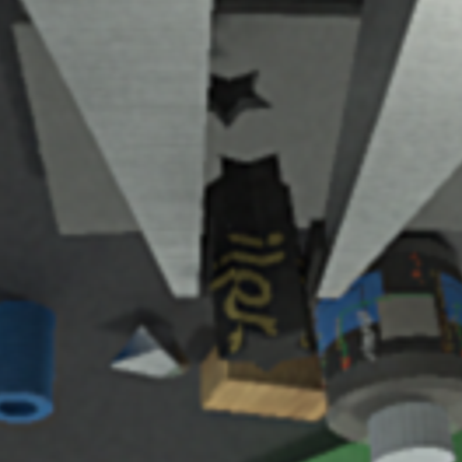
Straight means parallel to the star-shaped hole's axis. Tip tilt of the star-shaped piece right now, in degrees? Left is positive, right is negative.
+3°

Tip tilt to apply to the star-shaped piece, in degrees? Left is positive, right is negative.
-3°

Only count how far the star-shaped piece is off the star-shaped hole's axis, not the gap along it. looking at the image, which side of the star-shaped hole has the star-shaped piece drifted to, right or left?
right
